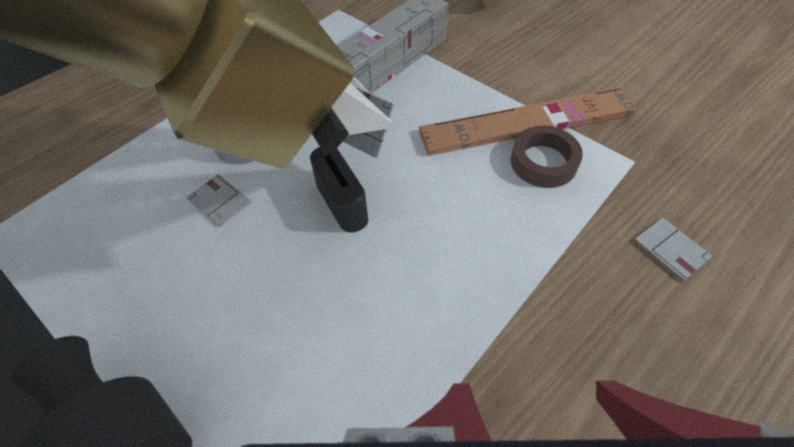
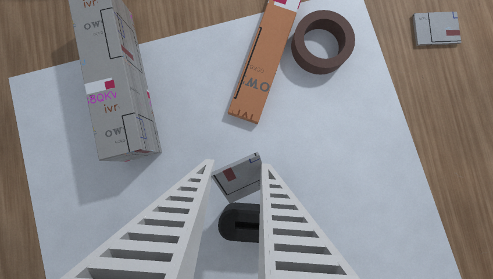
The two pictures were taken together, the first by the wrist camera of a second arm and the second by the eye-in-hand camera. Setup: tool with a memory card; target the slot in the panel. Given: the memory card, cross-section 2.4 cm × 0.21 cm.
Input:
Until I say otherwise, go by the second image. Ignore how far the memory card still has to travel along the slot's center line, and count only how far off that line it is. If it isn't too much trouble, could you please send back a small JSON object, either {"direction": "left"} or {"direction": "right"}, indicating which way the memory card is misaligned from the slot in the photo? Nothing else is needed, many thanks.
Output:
{"direction": "left"}
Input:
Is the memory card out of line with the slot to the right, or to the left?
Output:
left
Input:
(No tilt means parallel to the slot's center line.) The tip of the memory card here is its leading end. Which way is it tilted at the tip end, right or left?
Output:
right
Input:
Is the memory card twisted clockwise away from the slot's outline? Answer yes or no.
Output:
No
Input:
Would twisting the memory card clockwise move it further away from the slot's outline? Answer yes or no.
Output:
No
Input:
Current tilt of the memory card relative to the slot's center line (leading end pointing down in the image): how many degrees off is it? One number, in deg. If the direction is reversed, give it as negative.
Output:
30.8
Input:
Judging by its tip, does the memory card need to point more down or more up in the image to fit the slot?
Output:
up
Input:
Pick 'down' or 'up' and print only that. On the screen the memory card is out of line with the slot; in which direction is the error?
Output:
up
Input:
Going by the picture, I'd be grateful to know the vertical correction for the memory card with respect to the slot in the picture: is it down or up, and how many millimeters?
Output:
Down, 18.7 mm
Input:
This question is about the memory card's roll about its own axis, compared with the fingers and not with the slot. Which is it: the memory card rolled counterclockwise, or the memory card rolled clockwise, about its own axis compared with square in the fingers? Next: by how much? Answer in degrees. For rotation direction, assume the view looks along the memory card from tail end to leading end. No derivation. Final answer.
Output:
25.1 deg counterclockwise
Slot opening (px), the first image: (335, 170)
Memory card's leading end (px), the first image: (359, 149)
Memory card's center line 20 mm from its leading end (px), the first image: (369, 116)
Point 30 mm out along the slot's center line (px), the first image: (328, 131)
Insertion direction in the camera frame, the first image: [0.02, 0.57, 0.82]
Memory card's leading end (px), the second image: (248, 193)
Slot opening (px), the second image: (257, 226)
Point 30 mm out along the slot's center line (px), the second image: (261, 245)
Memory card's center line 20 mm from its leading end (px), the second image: (240, 176)
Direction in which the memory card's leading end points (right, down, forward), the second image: [0.20, 0.59, 0.78]
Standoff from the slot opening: 0.9 mm
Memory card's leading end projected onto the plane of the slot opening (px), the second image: (248, 193)
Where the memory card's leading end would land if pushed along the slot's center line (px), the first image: (359, 150)
